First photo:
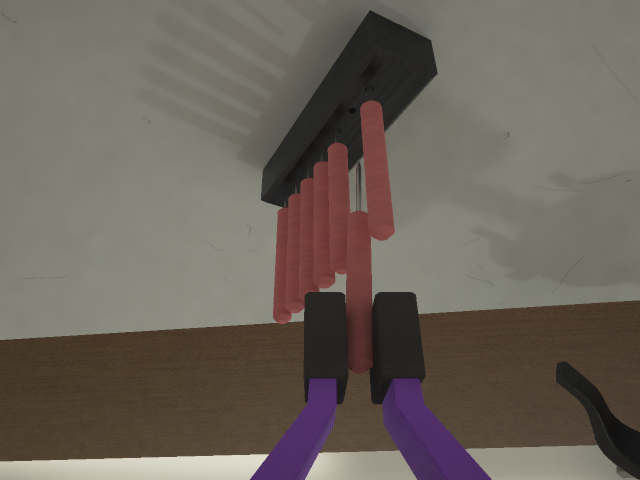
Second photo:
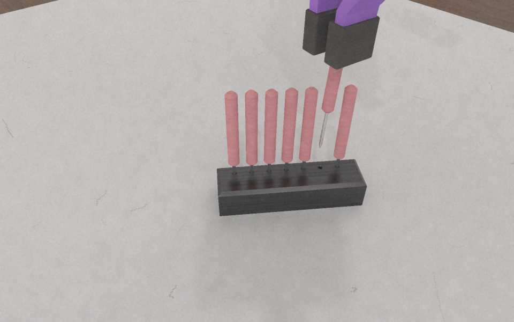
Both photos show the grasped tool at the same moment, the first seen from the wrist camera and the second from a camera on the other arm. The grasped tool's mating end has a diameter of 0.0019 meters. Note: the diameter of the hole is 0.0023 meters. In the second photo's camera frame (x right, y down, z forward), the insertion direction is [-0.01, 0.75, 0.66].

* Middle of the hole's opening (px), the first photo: x=352, y=111
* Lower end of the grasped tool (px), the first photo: x=359, y=162
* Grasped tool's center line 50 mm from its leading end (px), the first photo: x=359, y=295
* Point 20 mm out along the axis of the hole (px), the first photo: x=355, y=158
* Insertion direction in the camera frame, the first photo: [0.00, -0.84, 0.54]
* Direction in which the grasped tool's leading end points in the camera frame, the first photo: [0.06, -0.76, 0.65]
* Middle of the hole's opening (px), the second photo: x=320, y=167
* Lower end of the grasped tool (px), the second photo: x=319, y=148
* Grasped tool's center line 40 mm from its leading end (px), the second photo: x=333, y=80
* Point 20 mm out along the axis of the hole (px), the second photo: x=324, y=140
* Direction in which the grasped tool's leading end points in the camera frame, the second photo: [-0.09, 0.83, 0.56]
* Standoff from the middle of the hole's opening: 18 mm
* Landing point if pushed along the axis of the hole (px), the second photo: x=316, y=171
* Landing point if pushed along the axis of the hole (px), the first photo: x=356, y=121
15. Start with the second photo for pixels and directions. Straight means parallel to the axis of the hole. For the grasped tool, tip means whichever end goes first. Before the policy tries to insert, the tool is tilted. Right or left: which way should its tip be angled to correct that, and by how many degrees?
Right, 3 degrees
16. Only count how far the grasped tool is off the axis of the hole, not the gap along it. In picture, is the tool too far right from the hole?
No
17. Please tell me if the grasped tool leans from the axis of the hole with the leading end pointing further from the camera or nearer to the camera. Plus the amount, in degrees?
Nearer, 8°
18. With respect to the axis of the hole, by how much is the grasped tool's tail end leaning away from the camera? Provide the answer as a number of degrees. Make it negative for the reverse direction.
8
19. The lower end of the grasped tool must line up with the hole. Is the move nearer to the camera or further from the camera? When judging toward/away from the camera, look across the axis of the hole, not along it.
Further
